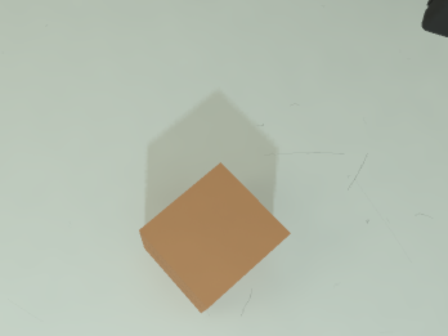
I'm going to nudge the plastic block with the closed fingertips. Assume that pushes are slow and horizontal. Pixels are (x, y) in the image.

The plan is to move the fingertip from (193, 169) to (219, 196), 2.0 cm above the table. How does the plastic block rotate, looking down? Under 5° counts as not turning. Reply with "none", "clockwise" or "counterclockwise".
clockwise
